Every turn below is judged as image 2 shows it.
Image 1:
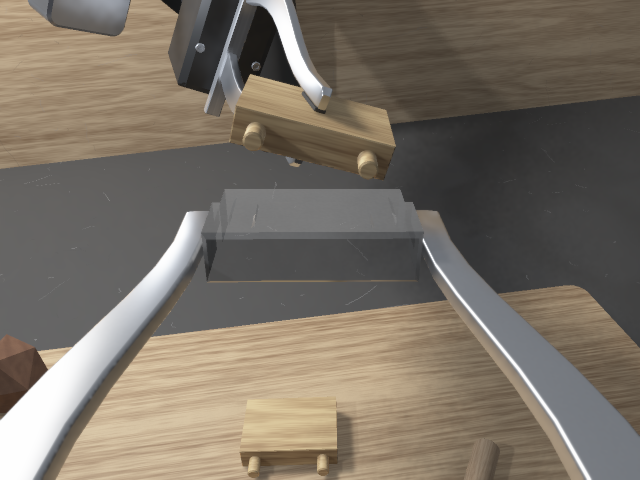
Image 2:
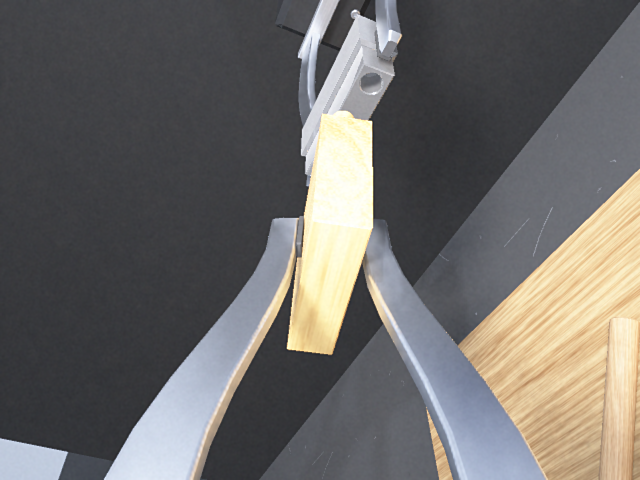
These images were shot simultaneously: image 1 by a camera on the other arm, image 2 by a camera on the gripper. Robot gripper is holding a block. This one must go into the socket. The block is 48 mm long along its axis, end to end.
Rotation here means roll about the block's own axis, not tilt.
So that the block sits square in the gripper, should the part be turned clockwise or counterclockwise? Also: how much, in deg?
counterclockwise, 9 degrees

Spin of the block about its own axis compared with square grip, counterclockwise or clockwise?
clockwise

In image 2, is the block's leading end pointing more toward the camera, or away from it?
away
